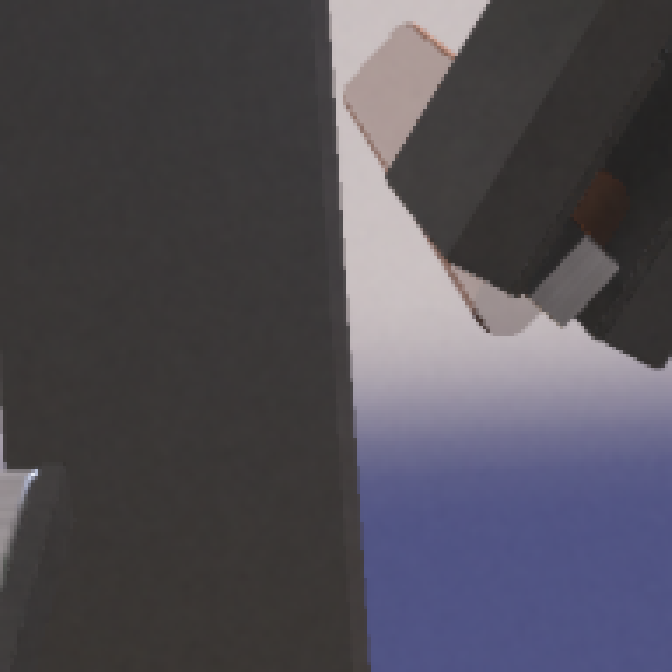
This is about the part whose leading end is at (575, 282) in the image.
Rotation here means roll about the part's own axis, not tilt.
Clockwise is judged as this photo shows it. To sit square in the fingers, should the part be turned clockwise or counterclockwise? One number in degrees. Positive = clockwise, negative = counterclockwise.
-12
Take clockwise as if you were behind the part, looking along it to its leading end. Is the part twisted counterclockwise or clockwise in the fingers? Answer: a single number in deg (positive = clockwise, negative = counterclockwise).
-12
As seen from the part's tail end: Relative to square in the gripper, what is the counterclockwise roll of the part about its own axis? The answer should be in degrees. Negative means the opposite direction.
12
